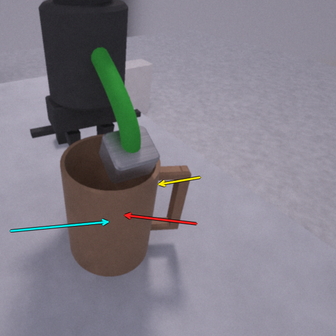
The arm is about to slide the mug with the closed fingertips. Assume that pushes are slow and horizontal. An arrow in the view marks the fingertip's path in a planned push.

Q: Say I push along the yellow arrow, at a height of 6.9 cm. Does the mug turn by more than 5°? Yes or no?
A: No
